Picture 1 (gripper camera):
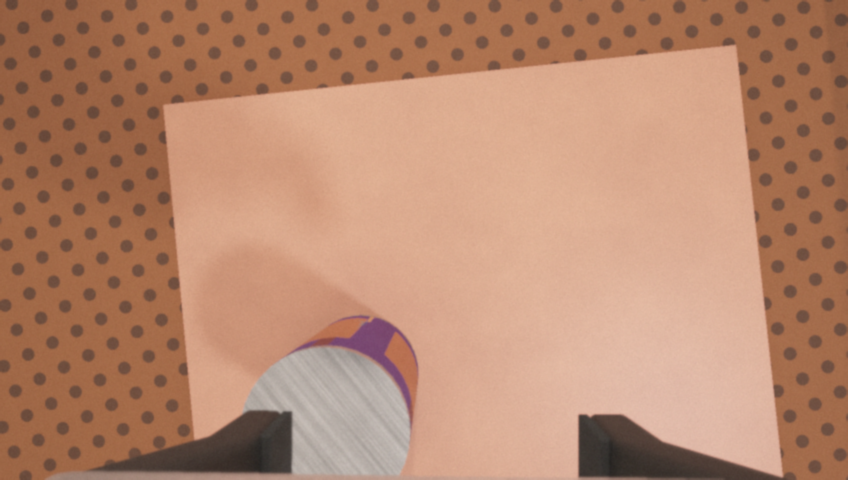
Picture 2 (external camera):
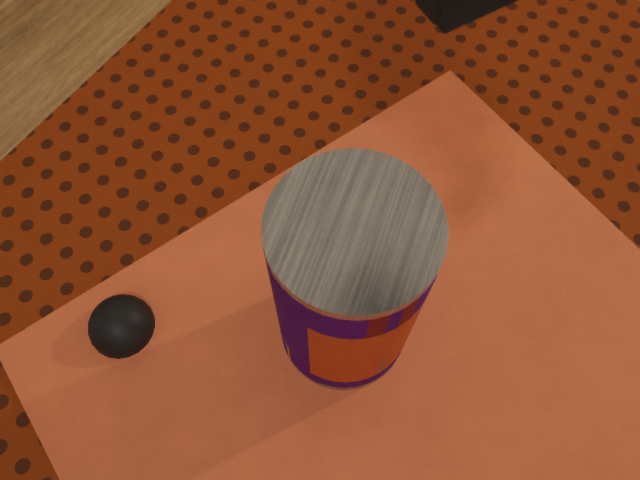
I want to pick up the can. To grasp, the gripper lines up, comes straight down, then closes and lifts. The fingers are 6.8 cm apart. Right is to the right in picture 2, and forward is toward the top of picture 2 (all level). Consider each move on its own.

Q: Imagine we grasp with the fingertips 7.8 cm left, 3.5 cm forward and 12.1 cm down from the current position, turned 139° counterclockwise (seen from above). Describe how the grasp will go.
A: It slips out as the fingers close.

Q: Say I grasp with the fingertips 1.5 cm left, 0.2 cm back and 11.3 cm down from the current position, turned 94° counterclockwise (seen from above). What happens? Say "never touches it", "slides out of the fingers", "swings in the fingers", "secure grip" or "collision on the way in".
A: slides out of the fingers

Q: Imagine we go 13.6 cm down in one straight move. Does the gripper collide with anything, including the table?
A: Yes
